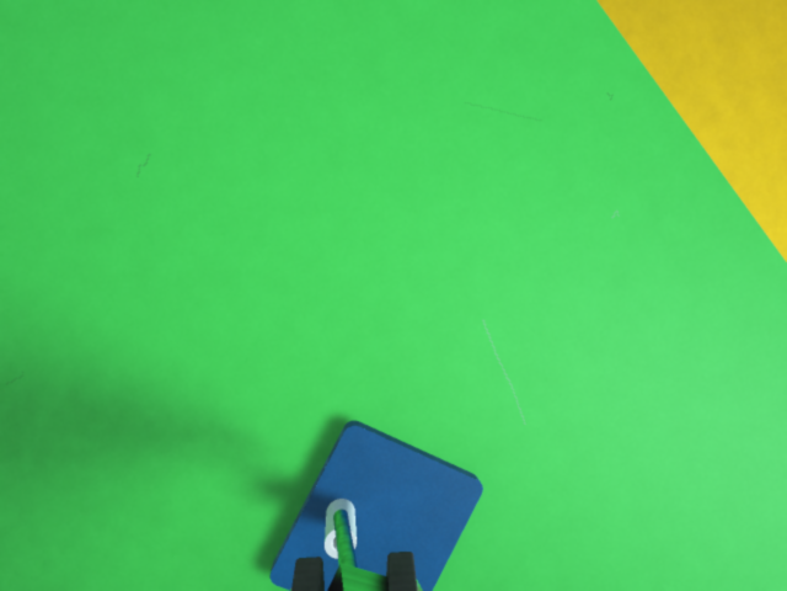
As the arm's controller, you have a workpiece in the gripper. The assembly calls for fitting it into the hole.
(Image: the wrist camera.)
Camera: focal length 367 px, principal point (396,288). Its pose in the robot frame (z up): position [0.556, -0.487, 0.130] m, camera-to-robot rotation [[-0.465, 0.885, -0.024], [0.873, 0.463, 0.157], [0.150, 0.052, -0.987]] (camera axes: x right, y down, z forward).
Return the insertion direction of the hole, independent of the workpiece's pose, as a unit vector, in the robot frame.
[0.00, 0.00, -1.00]
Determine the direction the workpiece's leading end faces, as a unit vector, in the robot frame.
[0.04, -0.09, -1.00]
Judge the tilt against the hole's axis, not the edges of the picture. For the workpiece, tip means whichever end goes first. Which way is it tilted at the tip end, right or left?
left
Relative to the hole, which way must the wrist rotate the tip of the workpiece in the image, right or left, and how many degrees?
Right, 6 degrees
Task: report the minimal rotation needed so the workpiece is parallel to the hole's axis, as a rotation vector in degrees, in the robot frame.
[5, 2, 0]
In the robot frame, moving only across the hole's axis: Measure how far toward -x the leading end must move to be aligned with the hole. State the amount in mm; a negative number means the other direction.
-8.9
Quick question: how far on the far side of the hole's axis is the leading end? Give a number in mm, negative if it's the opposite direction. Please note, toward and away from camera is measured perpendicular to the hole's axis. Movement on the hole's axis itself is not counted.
-10.0
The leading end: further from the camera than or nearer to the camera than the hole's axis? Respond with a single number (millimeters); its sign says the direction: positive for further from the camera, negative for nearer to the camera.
-10.0
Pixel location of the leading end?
(340,516)
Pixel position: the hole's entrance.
(340,543)
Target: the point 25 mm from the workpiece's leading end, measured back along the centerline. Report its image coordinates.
(350,585)
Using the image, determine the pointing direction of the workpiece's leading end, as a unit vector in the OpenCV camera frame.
[-0.24, -0.05, 0.97]
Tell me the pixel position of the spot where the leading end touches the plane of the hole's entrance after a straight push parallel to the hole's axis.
(340,512)
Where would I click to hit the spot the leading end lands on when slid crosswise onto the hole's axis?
(340,548)
